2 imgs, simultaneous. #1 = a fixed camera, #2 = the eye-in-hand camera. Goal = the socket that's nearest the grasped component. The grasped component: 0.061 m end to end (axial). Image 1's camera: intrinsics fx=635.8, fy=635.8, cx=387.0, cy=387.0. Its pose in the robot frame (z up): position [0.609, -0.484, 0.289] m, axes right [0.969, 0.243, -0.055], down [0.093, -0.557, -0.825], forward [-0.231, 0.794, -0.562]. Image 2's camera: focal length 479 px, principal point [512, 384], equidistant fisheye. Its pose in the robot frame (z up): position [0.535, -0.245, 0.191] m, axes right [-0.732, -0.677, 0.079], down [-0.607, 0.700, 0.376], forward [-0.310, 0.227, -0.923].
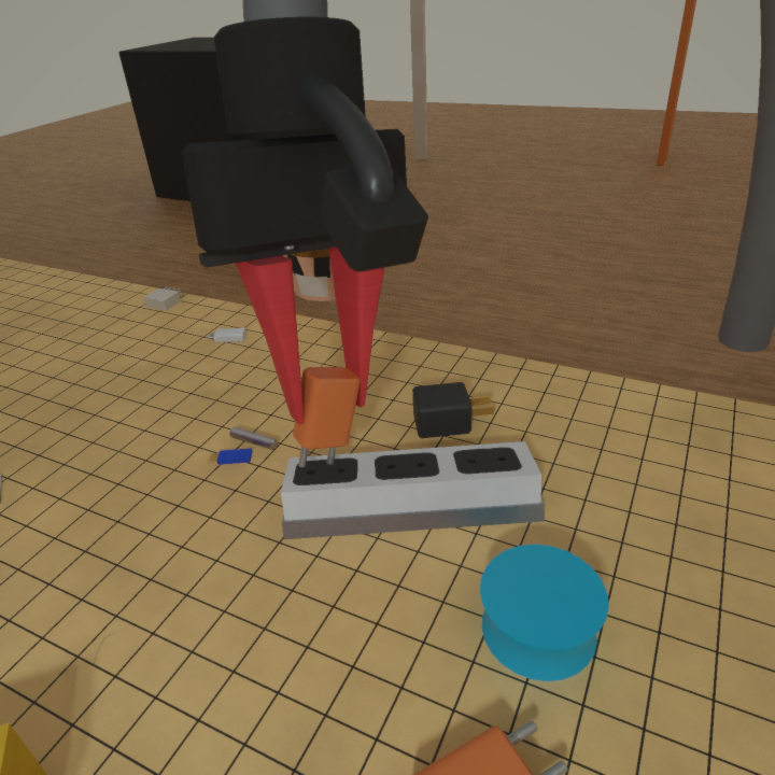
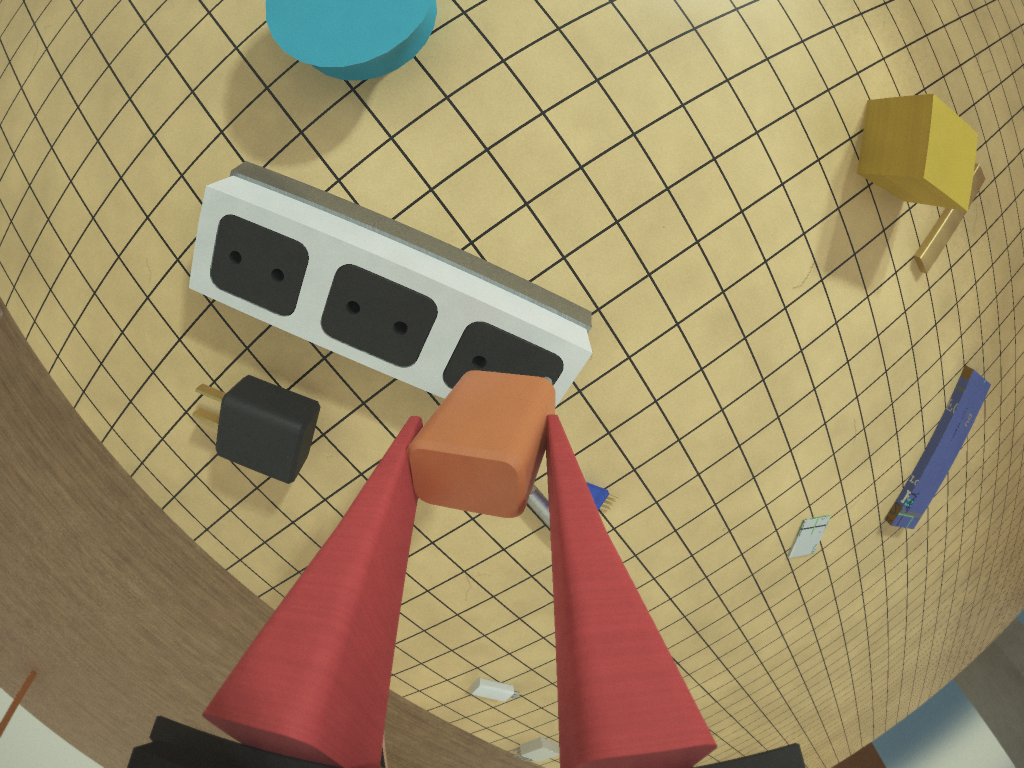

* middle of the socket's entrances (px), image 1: [326, 471]
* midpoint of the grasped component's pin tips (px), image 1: [316, 464]
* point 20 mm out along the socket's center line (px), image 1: [322, 442]
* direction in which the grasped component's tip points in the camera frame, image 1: [-0.19, 0.92, 0.35]
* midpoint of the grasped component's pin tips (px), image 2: [520, 378]
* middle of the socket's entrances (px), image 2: [502, 372]
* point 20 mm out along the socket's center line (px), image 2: [500, 403]
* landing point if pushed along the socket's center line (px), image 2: [520, 368]
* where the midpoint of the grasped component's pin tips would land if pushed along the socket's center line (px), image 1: [317, 475]

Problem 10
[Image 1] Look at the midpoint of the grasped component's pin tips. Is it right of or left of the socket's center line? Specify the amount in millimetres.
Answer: left, 5.7 mm

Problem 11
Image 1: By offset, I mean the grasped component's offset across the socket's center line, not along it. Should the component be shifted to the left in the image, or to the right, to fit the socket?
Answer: It should be shifted to the right.

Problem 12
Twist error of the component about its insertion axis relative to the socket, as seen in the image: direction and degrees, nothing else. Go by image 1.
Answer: counterclockwise 28°

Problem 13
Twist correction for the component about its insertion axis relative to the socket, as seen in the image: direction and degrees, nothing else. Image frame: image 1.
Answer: clockwise 28°

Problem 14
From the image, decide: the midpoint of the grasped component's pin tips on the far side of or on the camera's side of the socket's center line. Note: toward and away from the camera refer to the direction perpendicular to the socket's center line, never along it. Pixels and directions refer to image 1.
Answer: camera's side

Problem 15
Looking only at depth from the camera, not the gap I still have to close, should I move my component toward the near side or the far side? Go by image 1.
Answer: Toward the far side.

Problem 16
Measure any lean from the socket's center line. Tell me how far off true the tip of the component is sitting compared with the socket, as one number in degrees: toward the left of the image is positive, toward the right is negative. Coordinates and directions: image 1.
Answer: 15°
